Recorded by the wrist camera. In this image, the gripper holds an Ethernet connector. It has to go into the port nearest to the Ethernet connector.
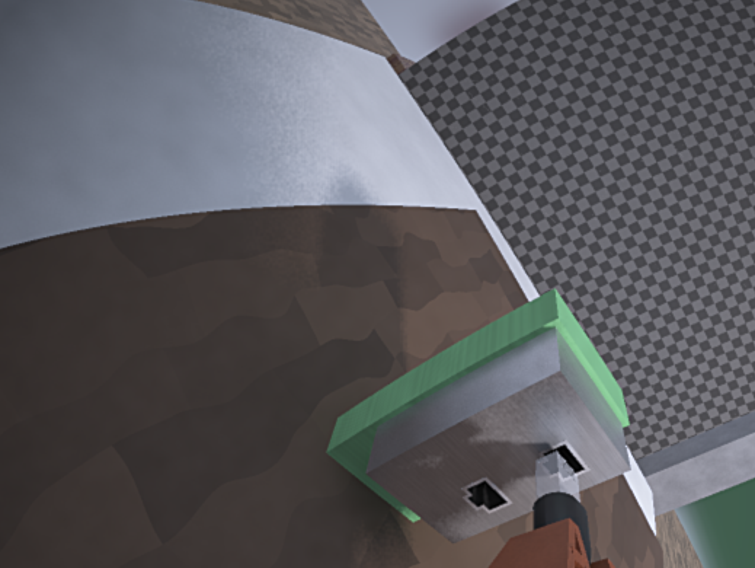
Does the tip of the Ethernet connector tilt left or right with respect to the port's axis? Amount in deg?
right, 0.1 deg
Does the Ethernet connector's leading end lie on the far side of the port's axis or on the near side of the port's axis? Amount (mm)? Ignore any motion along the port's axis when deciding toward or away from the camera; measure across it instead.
near side, 1.1 mm
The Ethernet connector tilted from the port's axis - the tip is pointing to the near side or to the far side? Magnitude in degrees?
near side, 0.2 deg
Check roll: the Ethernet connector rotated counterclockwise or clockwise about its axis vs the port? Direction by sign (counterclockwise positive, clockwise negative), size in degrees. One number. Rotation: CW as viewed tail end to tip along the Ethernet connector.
0.0
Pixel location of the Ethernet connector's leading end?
(557, 467)
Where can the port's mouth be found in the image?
(564, 461)
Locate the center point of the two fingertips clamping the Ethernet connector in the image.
(564, 552)
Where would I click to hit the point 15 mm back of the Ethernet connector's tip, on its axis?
(560, 509)
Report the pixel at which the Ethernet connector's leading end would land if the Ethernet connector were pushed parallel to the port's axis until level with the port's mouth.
(556, 459)
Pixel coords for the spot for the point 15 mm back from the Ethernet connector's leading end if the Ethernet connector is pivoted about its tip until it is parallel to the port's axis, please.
(560, 509)
